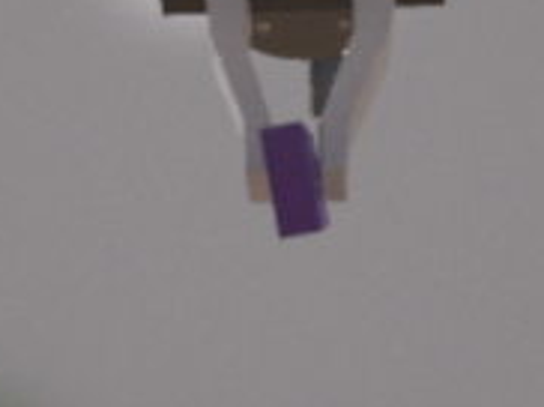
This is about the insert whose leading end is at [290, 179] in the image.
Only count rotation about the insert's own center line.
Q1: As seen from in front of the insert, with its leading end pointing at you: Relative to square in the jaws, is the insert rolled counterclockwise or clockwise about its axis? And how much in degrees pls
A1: counterclockwise, 9 degrees
